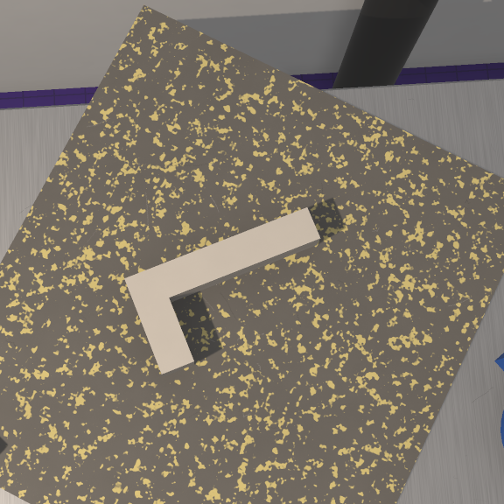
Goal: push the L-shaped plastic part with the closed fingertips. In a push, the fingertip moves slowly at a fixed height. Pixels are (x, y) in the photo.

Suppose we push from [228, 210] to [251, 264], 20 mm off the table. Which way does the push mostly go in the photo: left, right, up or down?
down

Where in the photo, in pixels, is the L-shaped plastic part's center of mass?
[208, 280]

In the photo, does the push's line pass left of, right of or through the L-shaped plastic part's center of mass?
Right of it

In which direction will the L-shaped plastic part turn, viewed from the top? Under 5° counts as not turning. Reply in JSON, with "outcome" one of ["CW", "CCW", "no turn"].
{"outcome": "CW"}
